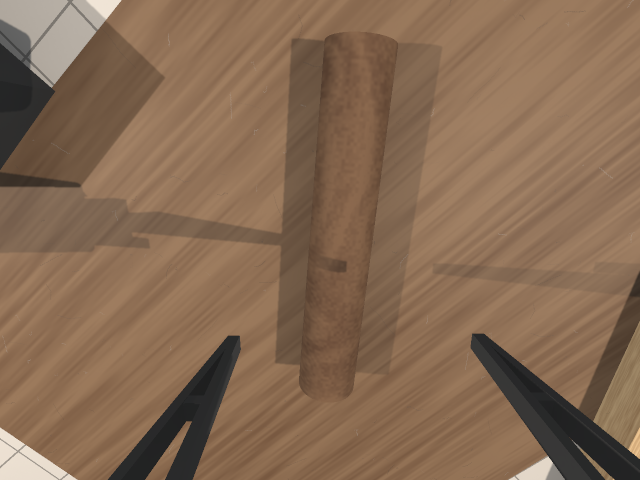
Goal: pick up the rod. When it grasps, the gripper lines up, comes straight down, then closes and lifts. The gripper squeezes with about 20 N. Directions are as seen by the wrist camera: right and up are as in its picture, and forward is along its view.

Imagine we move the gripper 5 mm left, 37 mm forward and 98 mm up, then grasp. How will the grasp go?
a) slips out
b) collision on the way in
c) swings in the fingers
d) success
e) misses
d

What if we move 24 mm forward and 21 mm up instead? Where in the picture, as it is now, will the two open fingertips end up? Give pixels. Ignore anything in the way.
(256, 263) and (440, 262)

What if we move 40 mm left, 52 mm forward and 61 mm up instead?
(179, 170) and (329, 169)

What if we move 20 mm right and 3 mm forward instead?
(309, 339) and (533, 337)

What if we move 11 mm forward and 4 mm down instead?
(248, 344) and (456, 342)

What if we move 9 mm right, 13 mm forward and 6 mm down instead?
(277, 347) and (480, 345)
